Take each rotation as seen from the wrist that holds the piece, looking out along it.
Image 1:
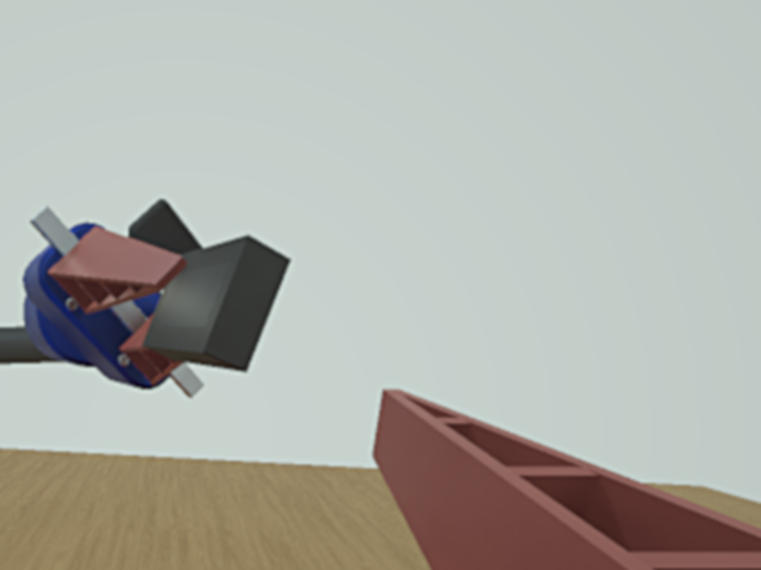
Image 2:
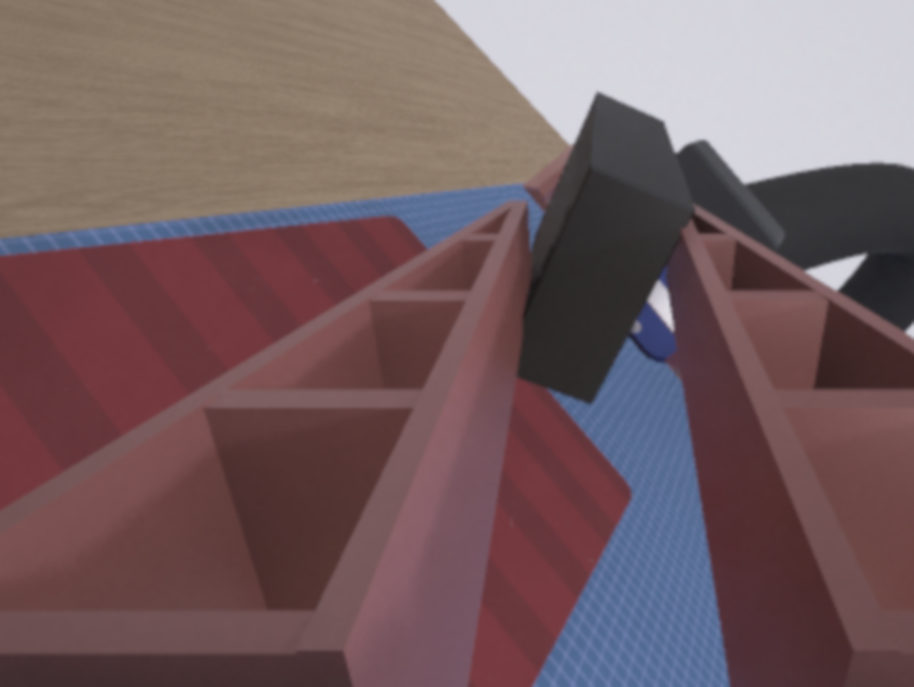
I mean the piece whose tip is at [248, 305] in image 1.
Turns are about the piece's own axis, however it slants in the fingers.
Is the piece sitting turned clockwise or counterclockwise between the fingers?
Clockwise
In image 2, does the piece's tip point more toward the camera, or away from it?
Away
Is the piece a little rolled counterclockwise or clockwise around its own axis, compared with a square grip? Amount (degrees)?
24 deg clockwise
